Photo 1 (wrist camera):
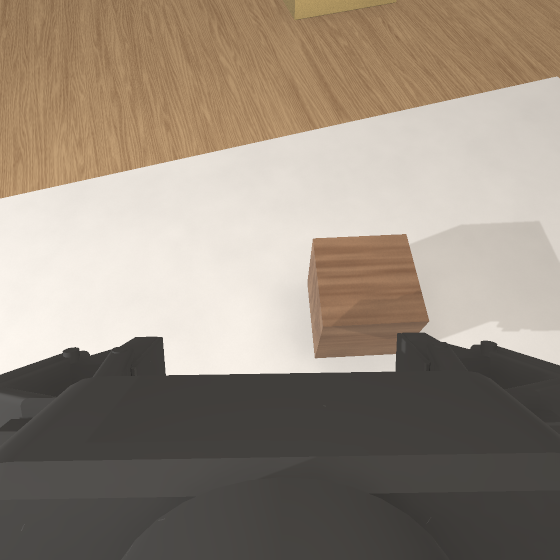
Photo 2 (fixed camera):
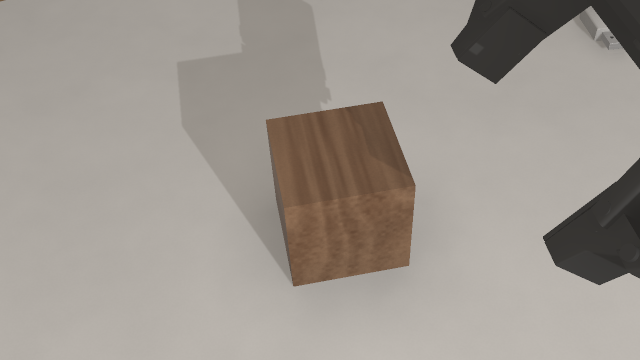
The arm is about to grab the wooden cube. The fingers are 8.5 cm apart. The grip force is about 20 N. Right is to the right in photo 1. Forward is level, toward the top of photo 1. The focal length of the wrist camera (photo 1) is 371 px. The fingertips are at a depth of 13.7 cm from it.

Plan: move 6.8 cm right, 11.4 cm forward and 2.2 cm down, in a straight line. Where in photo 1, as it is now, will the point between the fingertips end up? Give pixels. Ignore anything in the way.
(401, 175)

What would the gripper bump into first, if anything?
Nothing
